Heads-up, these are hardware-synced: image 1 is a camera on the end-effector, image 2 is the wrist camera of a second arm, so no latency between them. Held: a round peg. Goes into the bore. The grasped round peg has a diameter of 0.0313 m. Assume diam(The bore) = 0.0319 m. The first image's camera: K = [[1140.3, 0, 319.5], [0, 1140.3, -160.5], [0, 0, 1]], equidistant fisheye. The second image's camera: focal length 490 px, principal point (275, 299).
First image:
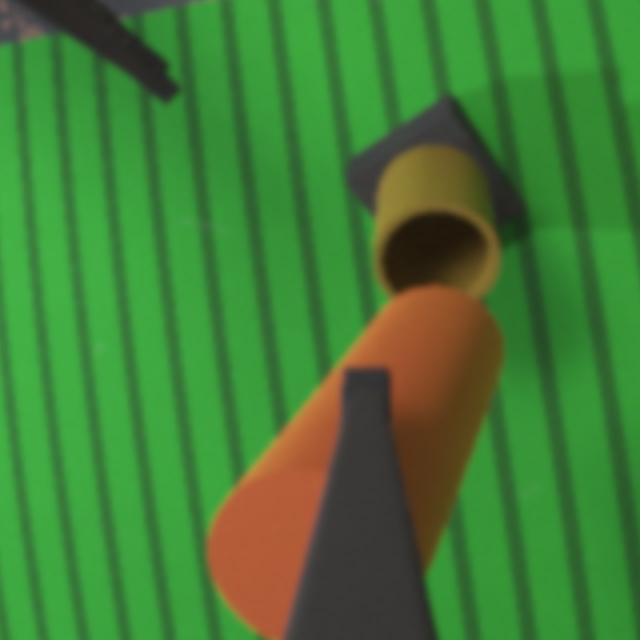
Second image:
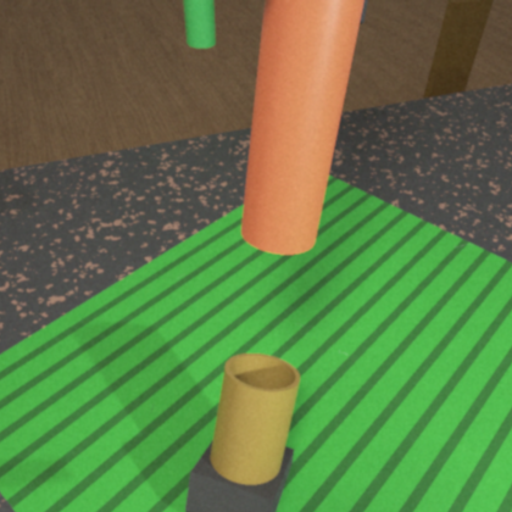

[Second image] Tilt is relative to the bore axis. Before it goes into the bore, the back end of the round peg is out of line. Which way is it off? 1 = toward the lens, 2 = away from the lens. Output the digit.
1
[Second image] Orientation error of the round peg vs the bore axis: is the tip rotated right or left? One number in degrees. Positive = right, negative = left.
1.5
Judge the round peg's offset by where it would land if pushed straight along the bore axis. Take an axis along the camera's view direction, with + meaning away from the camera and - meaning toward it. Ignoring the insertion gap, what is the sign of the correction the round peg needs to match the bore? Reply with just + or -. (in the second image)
+
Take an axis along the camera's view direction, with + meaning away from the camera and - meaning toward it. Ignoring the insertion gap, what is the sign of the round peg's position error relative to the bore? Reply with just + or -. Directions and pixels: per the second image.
-
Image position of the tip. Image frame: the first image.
(436, 350)
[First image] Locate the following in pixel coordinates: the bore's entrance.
(436, 260)
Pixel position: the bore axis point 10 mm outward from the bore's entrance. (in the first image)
(437, 275)
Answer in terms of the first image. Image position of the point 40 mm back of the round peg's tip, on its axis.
(404, 409)
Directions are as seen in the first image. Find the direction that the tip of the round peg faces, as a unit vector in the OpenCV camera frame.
[0.25, 0.14, 0.96]
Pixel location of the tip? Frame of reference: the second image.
(278, 235)
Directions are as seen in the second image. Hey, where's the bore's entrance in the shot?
(262, 371)
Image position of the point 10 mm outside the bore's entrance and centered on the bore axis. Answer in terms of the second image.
(266, 352)
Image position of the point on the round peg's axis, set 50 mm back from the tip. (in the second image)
(297, 112)
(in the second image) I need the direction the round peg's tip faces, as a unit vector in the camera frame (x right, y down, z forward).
[-0.13, 0.81, 0.57]
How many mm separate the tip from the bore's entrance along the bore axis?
67.2 mm
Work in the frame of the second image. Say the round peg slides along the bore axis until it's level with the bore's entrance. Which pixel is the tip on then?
(252, 374)
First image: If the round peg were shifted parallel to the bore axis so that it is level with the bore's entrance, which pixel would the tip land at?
(433, 238)
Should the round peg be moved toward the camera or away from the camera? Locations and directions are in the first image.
away from the camera
